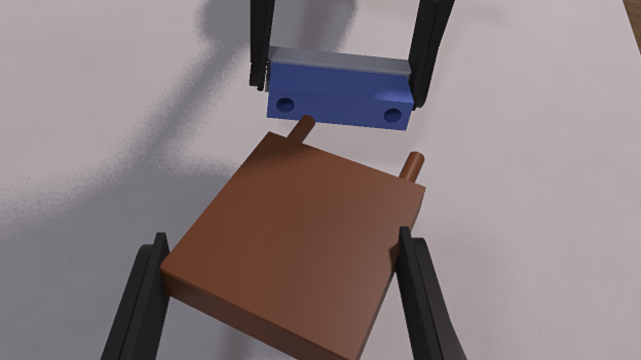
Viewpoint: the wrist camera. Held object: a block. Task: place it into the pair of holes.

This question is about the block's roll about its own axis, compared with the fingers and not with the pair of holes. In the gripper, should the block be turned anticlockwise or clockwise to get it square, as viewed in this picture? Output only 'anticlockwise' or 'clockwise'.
anticlockwise
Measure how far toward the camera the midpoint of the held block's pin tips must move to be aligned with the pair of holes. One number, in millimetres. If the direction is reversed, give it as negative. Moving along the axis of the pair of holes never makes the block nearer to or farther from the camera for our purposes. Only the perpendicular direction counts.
2
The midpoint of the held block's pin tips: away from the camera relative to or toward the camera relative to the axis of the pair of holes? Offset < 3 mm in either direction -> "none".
none
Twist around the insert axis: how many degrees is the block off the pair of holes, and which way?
3°, counterclockwise
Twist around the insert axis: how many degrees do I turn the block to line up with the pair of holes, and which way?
3°, clockwise
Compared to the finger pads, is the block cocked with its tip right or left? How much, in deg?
Right, 27°
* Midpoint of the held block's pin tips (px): (361, 137)
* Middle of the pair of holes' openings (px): (339, 110)
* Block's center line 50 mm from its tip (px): (287, 261)
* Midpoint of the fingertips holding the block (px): (283, 251)
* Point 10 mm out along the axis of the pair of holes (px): (340, 129)
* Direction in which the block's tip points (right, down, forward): [0.44, -0.55, 0.71]
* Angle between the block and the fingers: 27°
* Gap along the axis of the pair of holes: 13 mm
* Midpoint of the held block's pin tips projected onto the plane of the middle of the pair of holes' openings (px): (358, 112)
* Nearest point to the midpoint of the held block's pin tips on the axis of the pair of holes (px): (341, 135)
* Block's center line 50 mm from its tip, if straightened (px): (379, 273)
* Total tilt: 25°
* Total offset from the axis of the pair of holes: 6 mm
